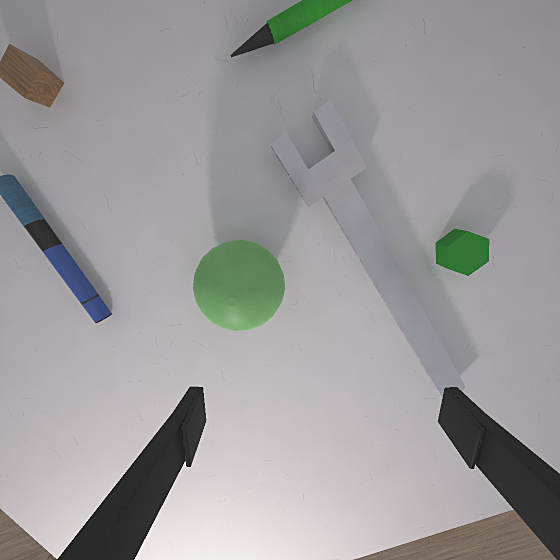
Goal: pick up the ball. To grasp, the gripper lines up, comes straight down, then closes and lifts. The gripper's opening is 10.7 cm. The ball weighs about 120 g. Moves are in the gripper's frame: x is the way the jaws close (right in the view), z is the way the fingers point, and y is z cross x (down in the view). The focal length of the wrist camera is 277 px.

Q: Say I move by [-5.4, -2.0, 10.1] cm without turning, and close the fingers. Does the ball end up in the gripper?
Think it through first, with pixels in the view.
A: Open fingertips: [168, 289] and [304, 289]
Their height above the table: 4.5 cm
Way in: clear.
The fingers overlap it by 2.8 cm from their tips.
Width at the pads: 6.9 cm
Once gripped, the pads press on it about 10° from head-on.
Weight: about 120 g
Center of mass: [240, 285], 0.0 cm horizontally from the middle of where it's gripped
The pads can hold that.
Answer: Yes
